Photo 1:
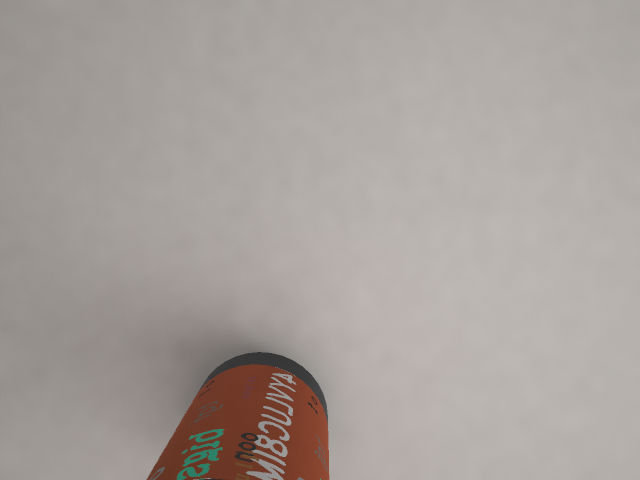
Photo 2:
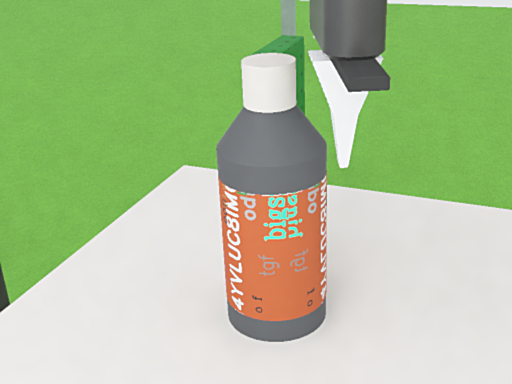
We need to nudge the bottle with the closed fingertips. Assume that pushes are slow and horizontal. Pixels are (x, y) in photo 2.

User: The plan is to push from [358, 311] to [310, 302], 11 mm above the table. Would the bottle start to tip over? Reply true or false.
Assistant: false

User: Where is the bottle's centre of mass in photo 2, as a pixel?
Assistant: [273, 217]
